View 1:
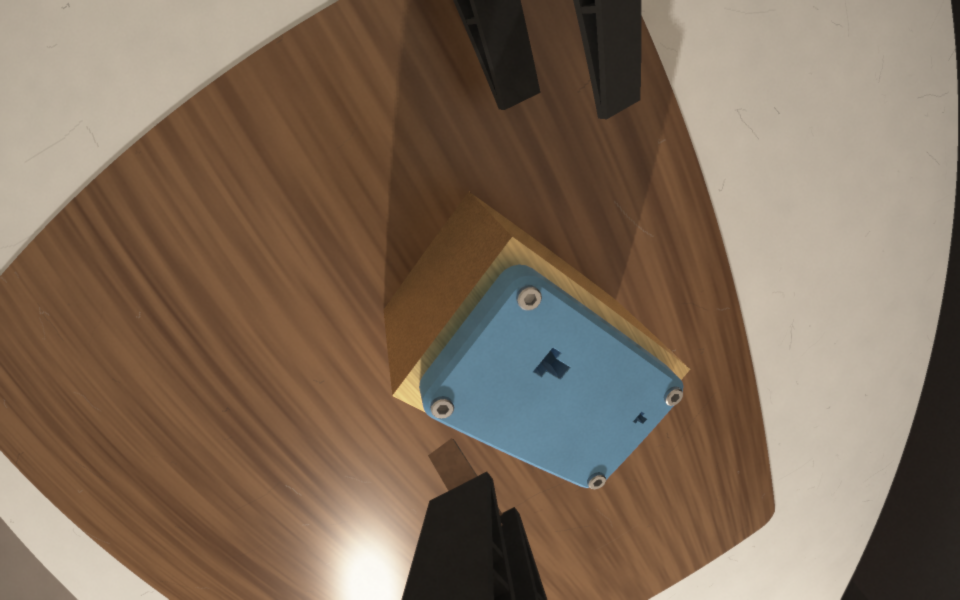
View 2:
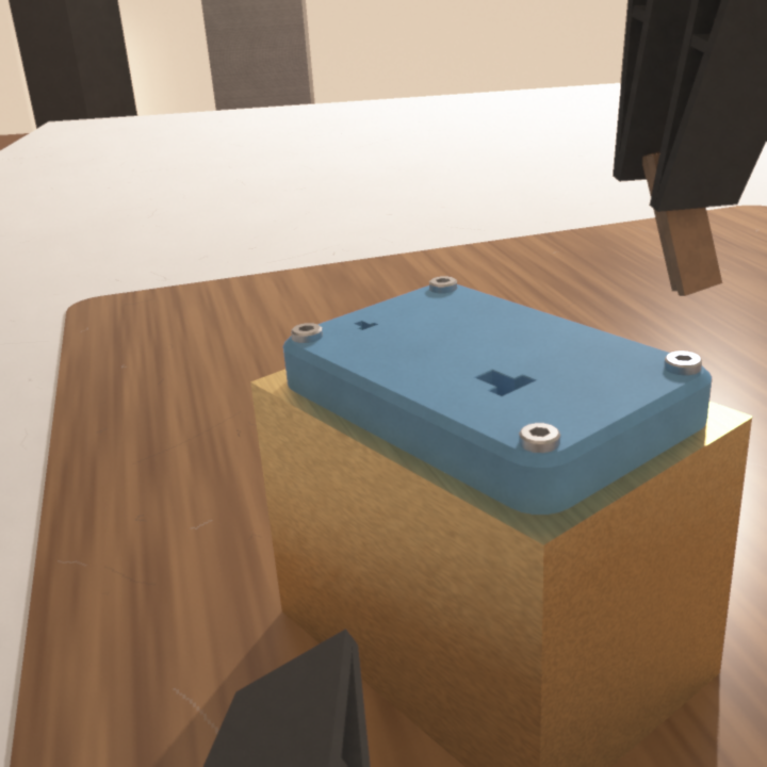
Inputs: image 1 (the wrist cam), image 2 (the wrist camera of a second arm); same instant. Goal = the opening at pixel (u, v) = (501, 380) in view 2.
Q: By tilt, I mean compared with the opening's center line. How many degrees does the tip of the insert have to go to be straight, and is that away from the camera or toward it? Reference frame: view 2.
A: 10°, away from the camera

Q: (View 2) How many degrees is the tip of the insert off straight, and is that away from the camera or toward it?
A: 10°, toward the camera

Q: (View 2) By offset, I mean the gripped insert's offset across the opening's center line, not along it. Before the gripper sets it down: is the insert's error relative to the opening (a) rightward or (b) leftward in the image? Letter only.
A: a

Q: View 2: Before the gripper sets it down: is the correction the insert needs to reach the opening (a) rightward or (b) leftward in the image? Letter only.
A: b

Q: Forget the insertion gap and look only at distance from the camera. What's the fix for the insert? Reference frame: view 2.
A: Move it toward the camera.

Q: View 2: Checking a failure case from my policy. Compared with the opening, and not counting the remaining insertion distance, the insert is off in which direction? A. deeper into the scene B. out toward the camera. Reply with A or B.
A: A

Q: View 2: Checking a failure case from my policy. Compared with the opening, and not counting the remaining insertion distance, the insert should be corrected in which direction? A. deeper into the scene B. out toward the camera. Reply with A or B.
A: B

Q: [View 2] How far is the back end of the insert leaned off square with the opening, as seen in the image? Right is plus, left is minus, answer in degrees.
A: -16°

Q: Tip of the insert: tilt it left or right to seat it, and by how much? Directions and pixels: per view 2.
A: Left by 16°

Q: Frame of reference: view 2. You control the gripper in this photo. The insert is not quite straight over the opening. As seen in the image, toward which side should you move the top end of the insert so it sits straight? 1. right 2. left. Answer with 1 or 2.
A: 1
